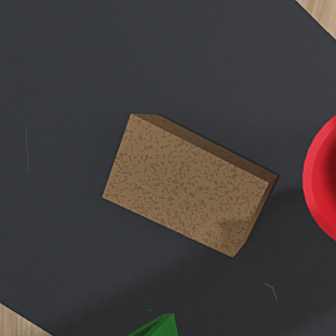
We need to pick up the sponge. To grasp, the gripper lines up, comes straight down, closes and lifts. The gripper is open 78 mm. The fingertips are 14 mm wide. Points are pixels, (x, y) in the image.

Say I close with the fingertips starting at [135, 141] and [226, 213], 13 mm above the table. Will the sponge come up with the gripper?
No
